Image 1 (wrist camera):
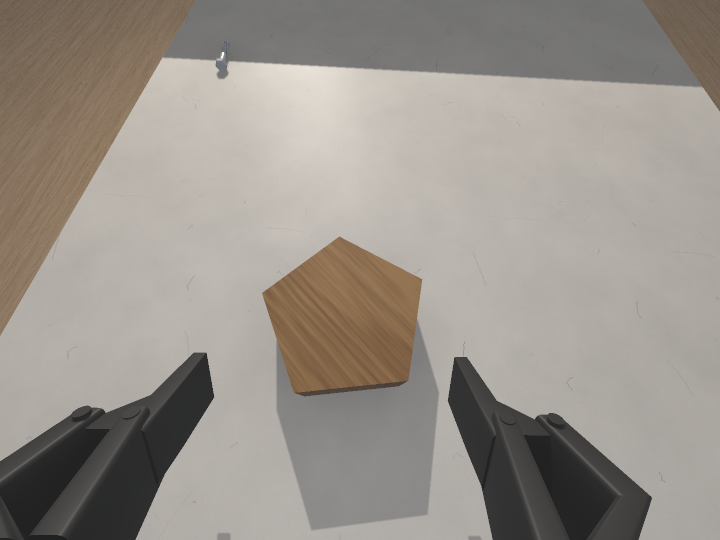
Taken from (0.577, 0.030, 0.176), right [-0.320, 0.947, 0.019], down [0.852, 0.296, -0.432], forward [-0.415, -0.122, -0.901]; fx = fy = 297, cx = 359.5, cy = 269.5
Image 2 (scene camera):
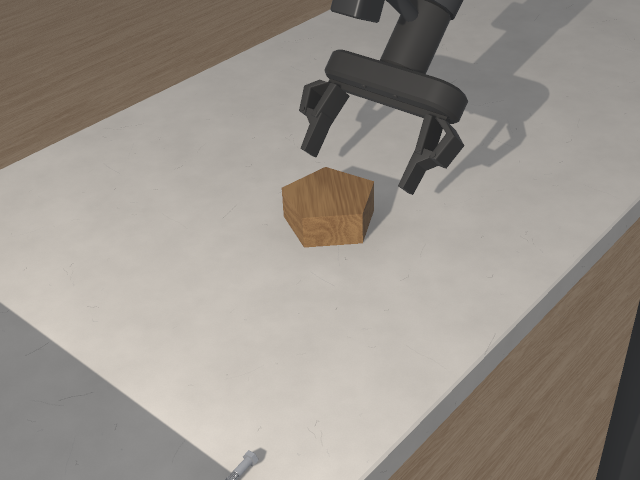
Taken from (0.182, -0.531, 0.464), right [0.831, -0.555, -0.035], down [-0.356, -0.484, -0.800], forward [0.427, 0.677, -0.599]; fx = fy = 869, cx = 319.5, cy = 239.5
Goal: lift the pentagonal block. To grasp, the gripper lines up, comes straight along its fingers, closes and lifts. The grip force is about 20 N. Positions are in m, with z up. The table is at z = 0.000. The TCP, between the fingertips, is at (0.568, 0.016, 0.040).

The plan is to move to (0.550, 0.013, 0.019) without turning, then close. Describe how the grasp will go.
It's held firmly, and lifts cleanly.
